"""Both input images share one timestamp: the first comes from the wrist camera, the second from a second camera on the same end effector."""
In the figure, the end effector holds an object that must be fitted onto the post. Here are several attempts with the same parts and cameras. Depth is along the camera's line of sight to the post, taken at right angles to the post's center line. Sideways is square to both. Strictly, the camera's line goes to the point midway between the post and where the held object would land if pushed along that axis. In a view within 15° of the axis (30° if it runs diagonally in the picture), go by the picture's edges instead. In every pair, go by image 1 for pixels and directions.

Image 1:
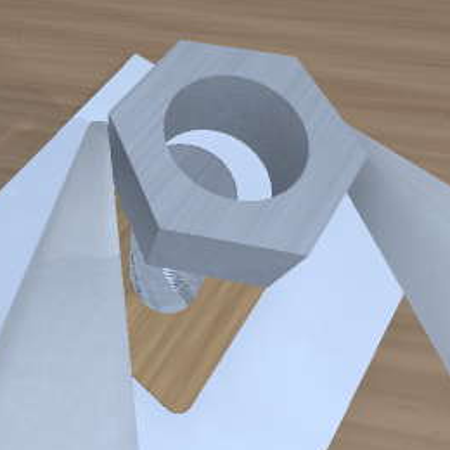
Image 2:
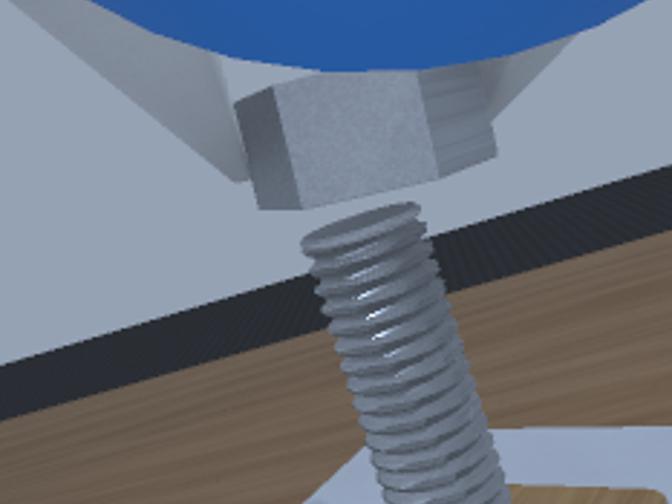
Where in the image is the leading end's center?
(210, 181)
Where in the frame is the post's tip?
(183, 189)
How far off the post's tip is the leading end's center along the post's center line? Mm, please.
5 mm

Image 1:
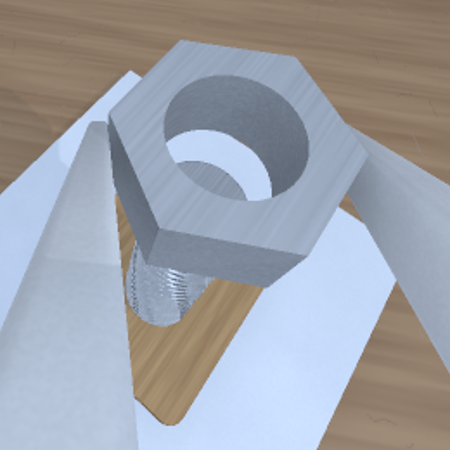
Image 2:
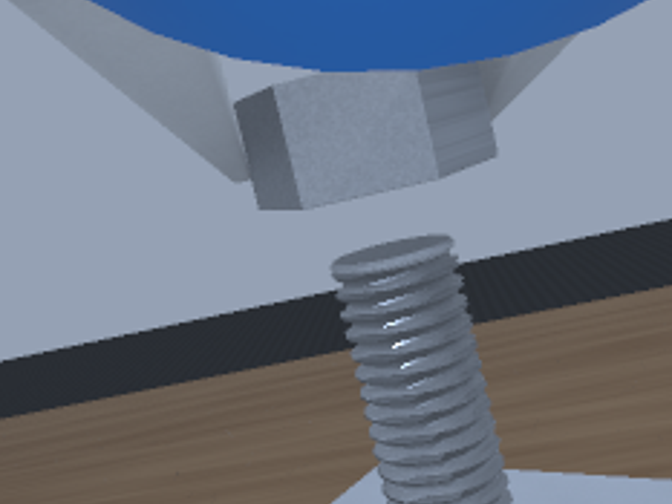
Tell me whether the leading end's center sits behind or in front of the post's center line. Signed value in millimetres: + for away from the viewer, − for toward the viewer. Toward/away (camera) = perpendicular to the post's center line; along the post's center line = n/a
0
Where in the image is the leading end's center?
(210, 181)
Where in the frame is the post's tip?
(199, 204)
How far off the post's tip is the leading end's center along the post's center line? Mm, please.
12 mm

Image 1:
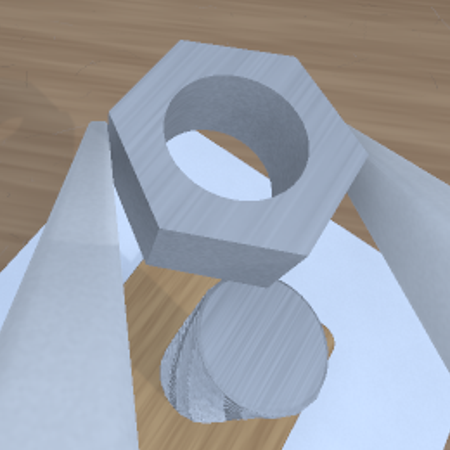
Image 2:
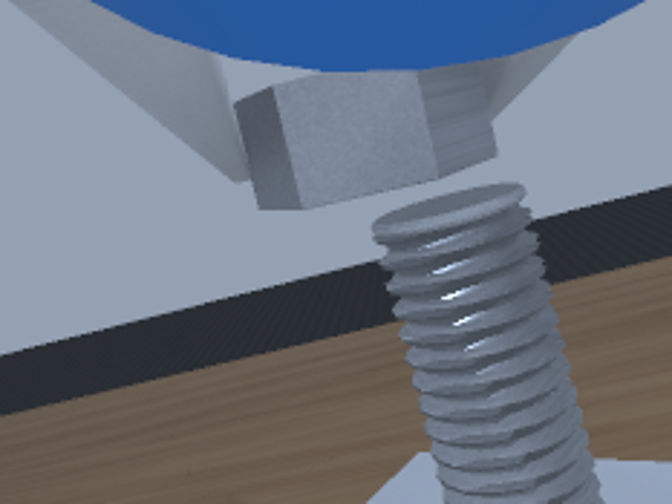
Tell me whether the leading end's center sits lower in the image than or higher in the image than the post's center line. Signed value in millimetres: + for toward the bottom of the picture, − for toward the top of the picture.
-29
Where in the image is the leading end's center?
(210, 181)
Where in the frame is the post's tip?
(262, 338)
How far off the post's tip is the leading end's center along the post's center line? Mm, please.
3 mm
